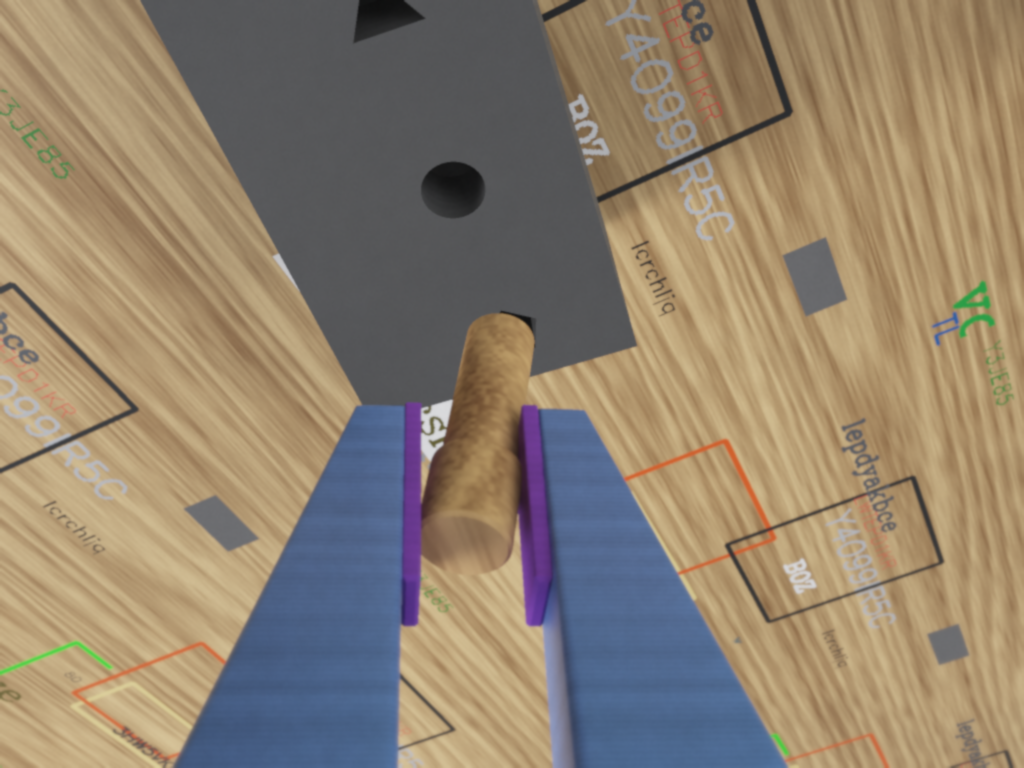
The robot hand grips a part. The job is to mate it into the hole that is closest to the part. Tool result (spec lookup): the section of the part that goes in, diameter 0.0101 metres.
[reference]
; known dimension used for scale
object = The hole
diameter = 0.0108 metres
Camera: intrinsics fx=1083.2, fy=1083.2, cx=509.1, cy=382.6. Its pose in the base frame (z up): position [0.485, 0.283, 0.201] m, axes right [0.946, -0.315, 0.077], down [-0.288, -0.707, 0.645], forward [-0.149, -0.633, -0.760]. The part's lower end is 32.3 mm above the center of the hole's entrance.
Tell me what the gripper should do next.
Swing the part's tail end 11 degrees to the right, pivoting on its tip. Shift the part 5 mm to the left and 7 mm toward the viewer. Then slide it straight in.

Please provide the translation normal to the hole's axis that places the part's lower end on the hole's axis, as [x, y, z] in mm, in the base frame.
[-3.2, 8.1, 0.0]

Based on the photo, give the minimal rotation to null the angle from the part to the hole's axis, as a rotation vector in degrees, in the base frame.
[1, 11, 0]

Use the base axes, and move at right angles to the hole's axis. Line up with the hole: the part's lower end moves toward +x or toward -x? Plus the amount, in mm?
-x, 3 mm

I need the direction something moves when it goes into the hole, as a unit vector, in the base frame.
[0.00, 0.00, -1.00]

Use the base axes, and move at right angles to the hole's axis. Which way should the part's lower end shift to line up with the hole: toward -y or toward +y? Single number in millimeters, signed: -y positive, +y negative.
-8

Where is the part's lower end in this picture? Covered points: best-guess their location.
(500, 339)

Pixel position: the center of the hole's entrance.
(453, 190)

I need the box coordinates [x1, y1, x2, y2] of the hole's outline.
[420, 161, 485, 218]

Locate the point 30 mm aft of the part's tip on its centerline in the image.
(472, 490)

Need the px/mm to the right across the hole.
6.0

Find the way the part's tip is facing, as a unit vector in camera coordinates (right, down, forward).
[0.11, -0.67, 0.73]

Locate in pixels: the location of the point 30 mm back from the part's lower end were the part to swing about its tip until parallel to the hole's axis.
(517, 485)

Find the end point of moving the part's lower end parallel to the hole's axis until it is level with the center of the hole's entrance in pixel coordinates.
(487, 223)
